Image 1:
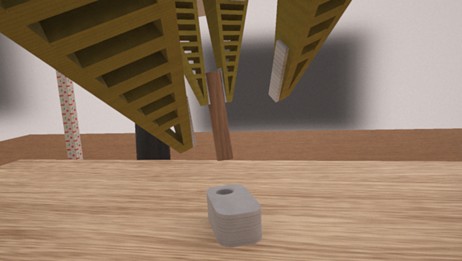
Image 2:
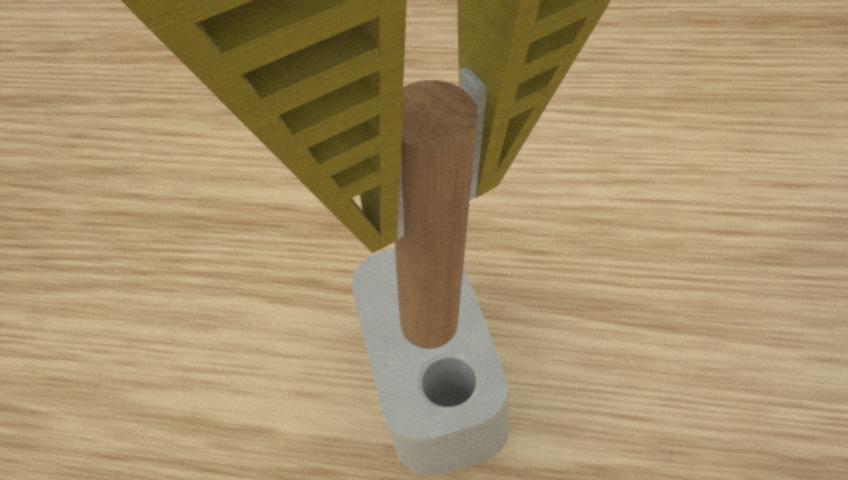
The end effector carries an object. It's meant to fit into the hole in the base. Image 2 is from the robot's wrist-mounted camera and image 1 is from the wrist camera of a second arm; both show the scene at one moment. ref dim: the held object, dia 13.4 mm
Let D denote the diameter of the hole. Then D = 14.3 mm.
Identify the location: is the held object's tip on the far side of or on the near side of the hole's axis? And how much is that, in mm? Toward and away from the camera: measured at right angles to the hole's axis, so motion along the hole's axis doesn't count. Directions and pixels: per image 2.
0.8 mm to the far side
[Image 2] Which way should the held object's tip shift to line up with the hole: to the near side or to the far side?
near side
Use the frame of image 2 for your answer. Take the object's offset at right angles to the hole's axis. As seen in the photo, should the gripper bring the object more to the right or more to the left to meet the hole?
It should bring it more to the right.
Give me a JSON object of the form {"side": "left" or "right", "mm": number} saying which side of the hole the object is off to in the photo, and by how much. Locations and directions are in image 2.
{"side": "left", "mm": 2.1}
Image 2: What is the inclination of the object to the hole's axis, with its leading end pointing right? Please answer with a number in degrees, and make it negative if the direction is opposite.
-5
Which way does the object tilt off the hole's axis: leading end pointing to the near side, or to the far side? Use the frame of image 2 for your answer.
far side
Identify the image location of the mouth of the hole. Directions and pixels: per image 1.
(224, 191)
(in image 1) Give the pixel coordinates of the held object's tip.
(225, 159)
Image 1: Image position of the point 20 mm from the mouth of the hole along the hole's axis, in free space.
(223, 167)
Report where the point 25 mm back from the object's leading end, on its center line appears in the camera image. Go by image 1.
(220, 128)
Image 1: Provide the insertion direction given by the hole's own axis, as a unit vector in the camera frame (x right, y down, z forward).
[0.05, 0.98, 0.17]
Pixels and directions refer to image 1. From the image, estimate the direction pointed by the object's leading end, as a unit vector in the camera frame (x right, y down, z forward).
[0.16, 0.99, 0.04]
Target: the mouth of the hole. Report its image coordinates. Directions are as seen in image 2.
(448, 379)
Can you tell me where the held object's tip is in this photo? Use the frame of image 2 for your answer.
(428, 322)
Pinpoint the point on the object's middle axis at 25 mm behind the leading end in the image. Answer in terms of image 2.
(429, 267)
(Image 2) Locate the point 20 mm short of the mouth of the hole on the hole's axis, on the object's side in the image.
(441, 339)
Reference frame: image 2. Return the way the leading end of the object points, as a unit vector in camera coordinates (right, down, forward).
[0.00, 0.53, 0.85]
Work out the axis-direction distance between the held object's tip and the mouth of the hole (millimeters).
27.0
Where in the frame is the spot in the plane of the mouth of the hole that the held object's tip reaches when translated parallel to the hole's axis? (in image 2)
(440, 378)
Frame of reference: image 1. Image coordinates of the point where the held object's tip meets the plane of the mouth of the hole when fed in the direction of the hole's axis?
(227, 191)
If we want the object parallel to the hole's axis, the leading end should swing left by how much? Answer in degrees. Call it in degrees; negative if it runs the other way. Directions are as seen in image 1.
+6
